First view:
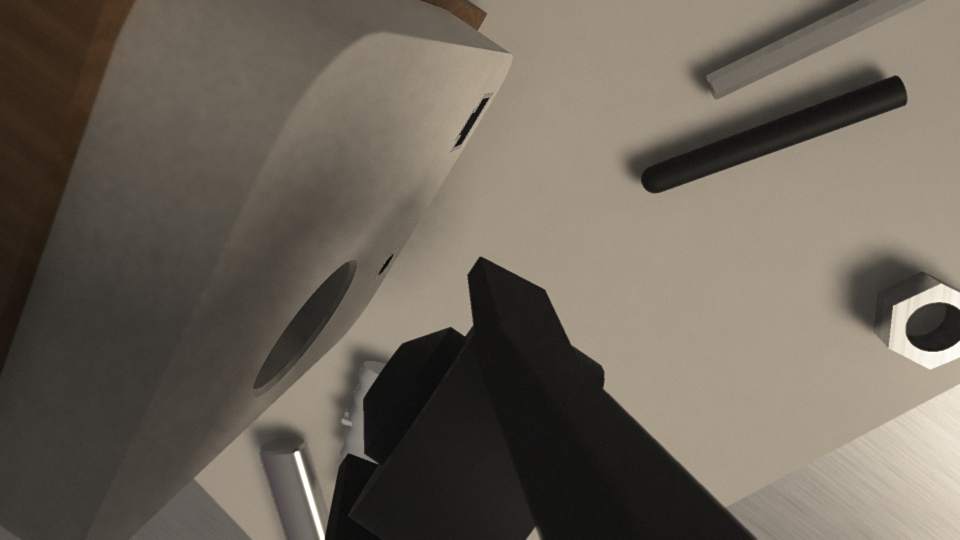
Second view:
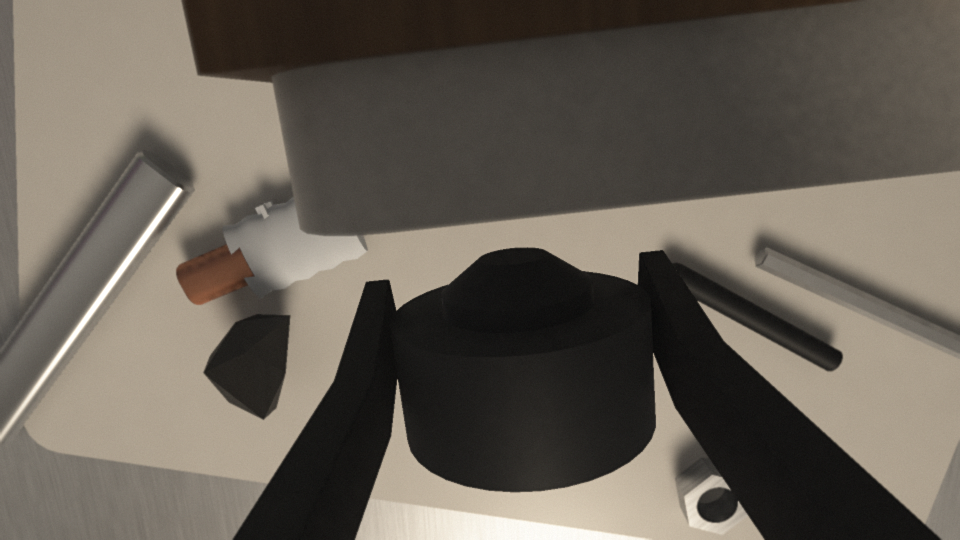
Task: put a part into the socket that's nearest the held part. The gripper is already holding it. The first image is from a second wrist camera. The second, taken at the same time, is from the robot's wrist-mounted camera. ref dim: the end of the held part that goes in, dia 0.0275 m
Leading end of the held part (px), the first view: (383, 371)
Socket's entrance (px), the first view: (307, 327)
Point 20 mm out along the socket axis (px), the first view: (398, 389)
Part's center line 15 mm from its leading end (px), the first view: (450, 417)
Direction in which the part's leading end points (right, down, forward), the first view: [-0.83, -0.56, 0.01]
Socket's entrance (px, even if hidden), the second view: (504, 169)
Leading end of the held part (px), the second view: (513, 255)
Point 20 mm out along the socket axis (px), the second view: (516, 282)
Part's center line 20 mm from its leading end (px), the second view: (523, 358)
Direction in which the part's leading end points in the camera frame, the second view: [-0.11, -0.96, -0.25]
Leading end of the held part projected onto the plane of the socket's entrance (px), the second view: (504, 168)
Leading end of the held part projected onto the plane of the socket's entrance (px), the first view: (313, 323)
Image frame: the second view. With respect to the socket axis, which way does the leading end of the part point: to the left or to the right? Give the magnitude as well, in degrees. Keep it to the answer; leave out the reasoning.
0°
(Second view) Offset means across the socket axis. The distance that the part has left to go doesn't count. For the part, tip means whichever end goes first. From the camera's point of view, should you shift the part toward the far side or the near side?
The near side
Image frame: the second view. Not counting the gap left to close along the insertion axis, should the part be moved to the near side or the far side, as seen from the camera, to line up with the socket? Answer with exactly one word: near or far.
near
